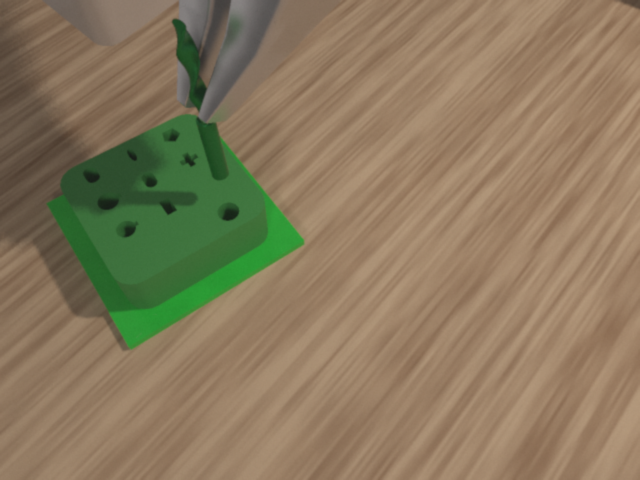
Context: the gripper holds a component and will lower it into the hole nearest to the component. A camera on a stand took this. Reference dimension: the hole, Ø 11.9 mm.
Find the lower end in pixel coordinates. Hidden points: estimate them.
(220, 174)

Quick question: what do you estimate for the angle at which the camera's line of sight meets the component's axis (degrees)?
40

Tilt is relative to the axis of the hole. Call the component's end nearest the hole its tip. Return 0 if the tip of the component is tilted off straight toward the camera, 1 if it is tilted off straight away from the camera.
0

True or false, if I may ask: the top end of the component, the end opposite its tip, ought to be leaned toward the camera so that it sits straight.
True

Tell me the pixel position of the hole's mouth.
(228, 211)

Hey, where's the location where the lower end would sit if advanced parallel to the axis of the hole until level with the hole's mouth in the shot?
(225, 198)

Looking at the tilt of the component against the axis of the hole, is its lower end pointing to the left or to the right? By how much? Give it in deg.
2 degrees right

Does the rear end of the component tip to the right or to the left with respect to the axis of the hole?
Left

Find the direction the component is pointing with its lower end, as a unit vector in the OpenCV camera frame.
[0.03, 0.53, 0.85]

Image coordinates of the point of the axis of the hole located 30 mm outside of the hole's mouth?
(221, 178)

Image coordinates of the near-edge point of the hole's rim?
(230, 220)

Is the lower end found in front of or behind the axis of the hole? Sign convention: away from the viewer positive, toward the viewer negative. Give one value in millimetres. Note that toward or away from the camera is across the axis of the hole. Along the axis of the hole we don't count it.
8.8

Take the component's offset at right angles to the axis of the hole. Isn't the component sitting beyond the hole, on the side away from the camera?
Yes
